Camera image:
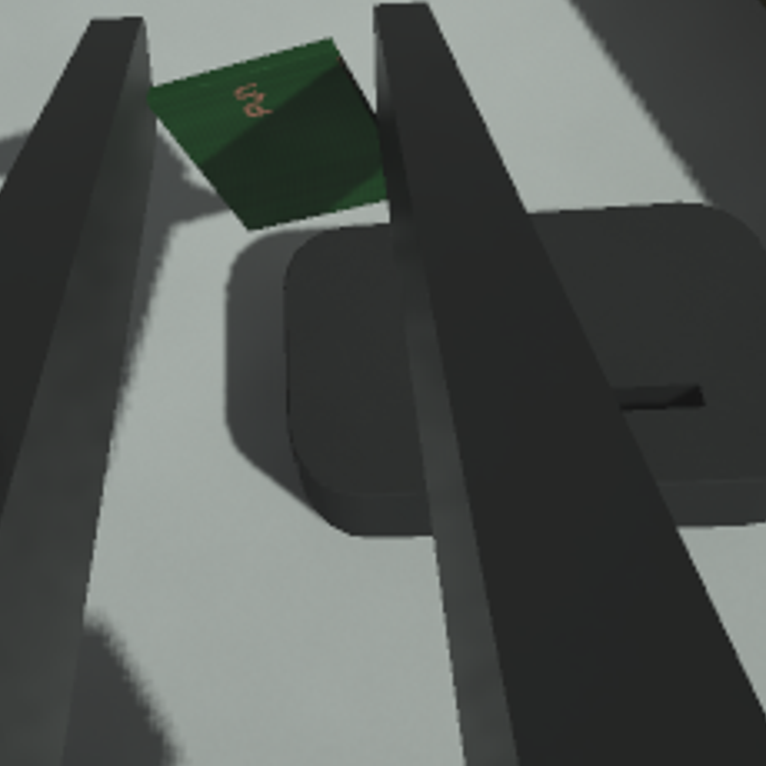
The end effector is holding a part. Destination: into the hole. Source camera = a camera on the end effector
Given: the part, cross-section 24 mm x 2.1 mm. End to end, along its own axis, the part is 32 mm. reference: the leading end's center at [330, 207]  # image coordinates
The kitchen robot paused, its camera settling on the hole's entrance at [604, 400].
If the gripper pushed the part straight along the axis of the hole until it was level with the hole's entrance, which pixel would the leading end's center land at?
[345, 291]
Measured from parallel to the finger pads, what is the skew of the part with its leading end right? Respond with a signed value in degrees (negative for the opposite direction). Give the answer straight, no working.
19
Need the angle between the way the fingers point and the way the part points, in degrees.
69°
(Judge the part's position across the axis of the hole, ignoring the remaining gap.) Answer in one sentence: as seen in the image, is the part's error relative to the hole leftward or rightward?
Its error is leftward.
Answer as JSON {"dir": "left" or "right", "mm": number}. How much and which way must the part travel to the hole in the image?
{"dir": "right", "mm": 35.1}
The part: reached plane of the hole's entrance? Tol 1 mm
No
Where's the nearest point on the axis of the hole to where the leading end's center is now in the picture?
[616, 317]
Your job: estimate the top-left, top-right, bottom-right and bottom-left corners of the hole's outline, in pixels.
[506, 393], [699, 383], [706, 406], [510, 416]
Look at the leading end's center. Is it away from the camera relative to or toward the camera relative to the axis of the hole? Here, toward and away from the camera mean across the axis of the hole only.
Away
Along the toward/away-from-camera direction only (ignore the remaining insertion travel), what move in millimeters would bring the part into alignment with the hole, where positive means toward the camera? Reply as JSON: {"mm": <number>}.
{"mm": 15.2}
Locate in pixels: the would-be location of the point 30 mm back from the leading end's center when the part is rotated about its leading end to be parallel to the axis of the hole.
[305, 65]
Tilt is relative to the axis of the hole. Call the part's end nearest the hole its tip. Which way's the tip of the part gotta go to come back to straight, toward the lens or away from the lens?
Toward
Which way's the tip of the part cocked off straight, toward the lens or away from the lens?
Away
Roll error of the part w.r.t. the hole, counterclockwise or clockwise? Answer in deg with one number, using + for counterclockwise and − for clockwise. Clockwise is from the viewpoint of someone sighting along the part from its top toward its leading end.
0
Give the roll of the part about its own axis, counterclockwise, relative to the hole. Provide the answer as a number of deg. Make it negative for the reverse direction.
0
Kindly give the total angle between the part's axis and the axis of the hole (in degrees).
15°
